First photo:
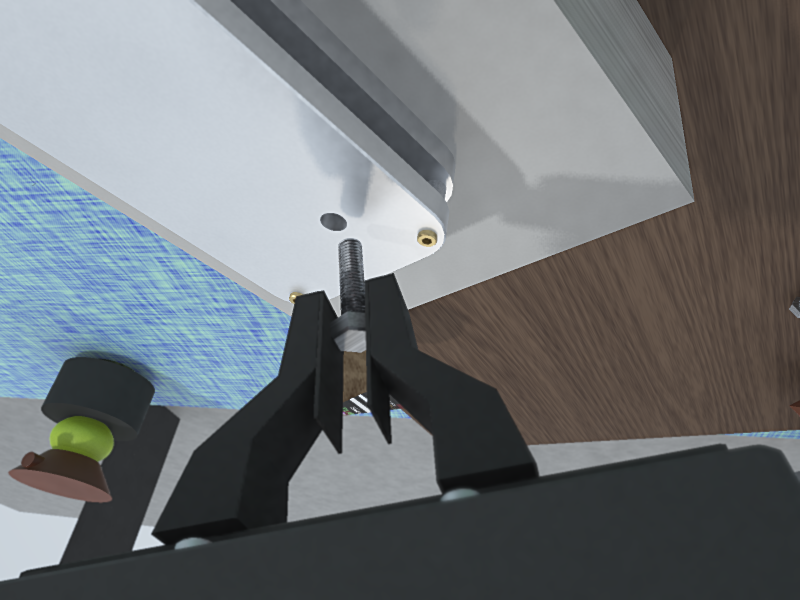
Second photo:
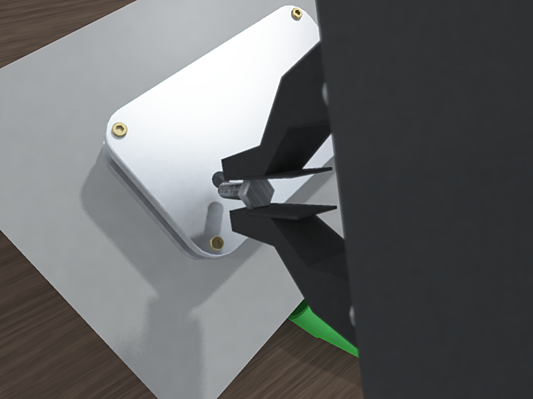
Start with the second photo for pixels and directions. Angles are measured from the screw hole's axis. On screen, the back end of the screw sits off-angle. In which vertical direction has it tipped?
Down
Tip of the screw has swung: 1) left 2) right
1
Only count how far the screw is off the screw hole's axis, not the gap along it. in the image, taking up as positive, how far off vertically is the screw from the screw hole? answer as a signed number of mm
-4.5 mm
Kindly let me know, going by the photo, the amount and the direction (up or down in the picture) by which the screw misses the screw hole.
Down, 4.5 mm
